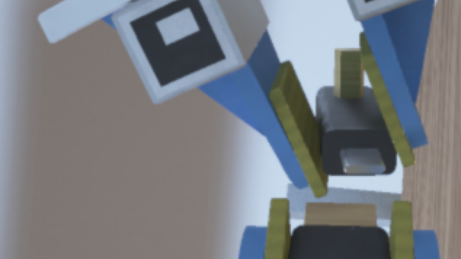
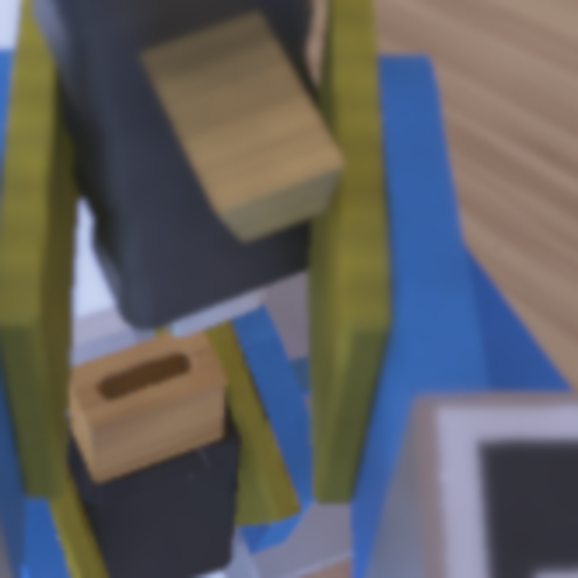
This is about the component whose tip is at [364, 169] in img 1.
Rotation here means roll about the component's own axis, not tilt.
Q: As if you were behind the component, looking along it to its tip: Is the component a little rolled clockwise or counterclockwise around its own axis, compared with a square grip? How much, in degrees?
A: counterclockwise, 22°
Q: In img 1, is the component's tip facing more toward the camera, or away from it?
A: toward
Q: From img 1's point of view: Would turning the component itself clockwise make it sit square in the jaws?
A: no
